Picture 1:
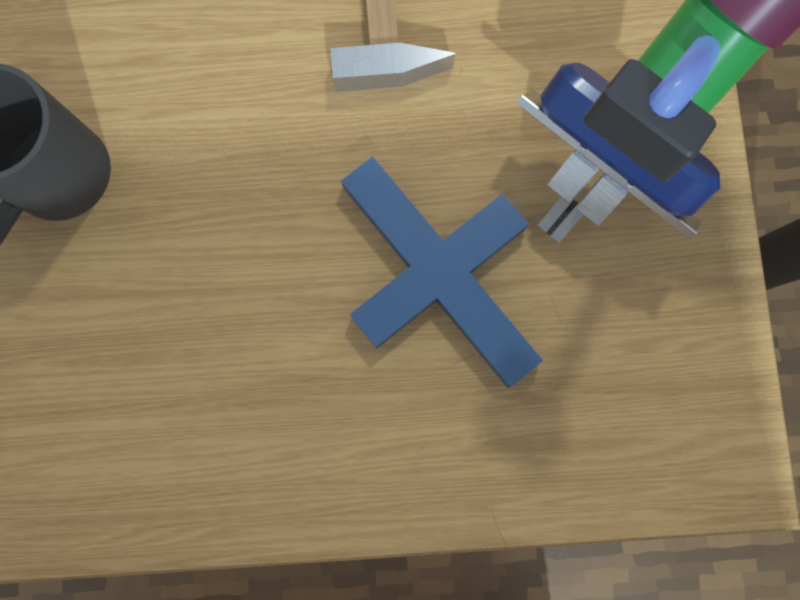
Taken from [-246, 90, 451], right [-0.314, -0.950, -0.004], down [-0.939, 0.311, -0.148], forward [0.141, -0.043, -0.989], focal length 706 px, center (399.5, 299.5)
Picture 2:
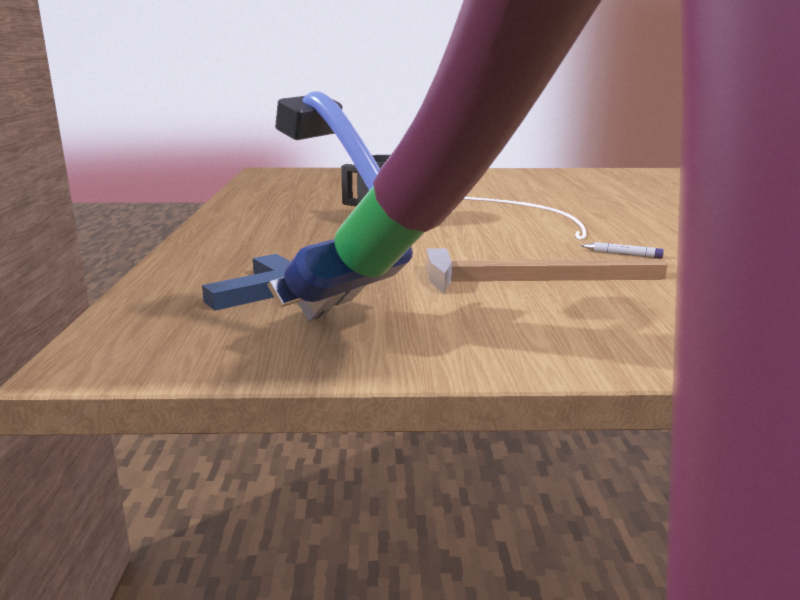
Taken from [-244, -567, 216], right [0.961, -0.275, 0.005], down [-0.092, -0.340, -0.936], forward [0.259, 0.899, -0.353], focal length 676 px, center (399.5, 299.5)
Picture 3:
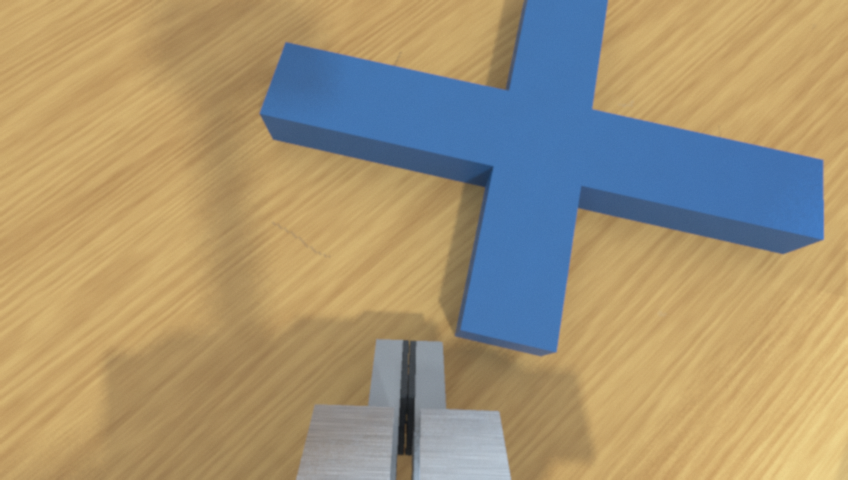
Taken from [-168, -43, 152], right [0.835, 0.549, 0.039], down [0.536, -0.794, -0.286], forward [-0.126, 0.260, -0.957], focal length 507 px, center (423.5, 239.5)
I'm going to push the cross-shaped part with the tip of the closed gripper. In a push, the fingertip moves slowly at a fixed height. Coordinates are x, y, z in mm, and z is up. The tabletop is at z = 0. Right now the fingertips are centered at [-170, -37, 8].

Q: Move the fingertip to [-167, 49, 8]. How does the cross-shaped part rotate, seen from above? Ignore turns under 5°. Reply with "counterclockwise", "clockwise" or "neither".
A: counterclockwise

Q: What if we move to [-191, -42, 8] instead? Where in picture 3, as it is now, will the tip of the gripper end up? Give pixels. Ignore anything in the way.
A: [335, 342]
